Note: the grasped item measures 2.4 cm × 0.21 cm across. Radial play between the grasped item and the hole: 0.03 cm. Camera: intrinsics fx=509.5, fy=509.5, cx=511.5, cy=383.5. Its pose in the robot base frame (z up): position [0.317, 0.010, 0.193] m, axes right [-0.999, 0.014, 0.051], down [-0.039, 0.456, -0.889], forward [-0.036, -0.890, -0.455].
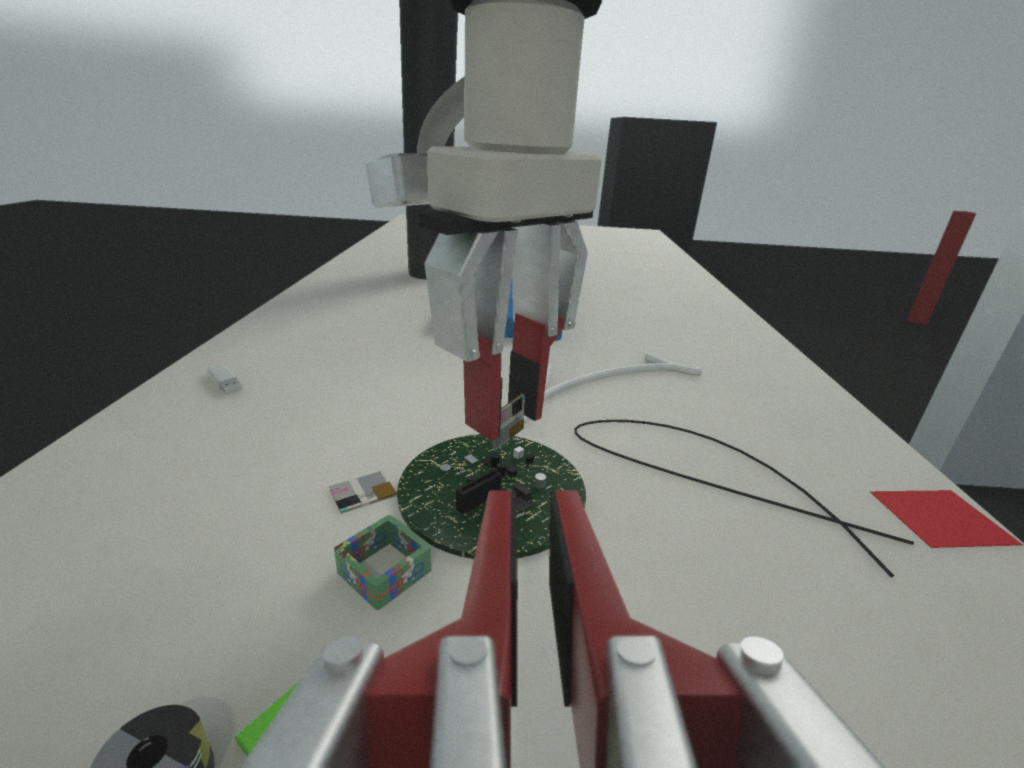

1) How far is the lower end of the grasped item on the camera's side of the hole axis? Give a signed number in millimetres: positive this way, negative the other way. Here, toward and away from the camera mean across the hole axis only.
-35.1
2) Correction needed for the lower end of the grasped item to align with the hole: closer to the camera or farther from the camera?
Closer
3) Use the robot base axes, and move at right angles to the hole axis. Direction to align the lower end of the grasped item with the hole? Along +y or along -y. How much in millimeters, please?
+y, 34.9 mm
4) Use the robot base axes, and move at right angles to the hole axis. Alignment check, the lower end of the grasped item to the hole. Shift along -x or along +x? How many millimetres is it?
+x, 15.8 mm
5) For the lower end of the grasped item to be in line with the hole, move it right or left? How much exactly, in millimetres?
Left, 15.5 mm
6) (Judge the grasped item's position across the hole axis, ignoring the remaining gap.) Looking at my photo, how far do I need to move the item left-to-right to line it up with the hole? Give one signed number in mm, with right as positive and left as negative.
-15.5 mm
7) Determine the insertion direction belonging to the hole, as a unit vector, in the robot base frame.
[0.00, 0.00, -1.00]
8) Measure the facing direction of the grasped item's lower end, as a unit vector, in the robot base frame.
[-0.06, -0.36, -0.93]
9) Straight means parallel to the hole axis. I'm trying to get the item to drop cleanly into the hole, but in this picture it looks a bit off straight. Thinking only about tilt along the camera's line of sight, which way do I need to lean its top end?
Away from the camera
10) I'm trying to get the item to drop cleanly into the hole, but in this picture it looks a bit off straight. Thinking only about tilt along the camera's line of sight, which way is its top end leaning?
Toward the camera
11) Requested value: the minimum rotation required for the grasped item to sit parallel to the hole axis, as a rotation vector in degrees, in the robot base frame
[21, -3, 0]
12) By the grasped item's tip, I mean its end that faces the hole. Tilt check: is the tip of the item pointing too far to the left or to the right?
right
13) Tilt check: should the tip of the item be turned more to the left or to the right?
left
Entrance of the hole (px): (479, 480)
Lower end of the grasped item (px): (508, 438)
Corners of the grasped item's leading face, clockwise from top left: (492, 449), (521, 427), (523, 429), (494, 451)
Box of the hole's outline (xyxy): [460, 470, 497, 491]
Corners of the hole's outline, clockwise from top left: (460, 489), (494, 470), (497, 473), (463, 491)
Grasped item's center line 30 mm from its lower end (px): (507, 407)
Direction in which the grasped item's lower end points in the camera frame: [0.01, 0.67, 0.75]
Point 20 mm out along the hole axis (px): (480, 450)
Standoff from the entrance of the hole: 5.1 mm
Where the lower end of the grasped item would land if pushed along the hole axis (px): (507, 445)
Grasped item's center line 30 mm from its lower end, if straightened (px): (510, 395)
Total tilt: 21.4 degrees
